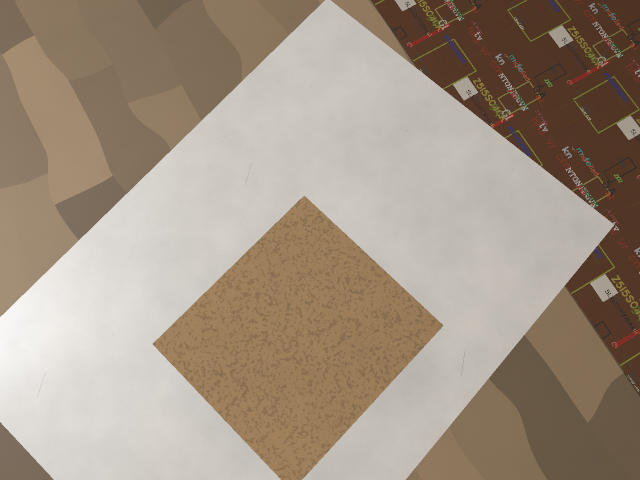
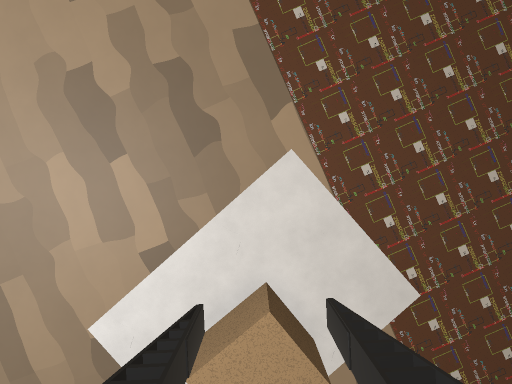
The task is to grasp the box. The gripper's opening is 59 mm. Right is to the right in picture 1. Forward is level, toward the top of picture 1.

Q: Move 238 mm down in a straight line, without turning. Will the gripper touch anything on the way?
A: No
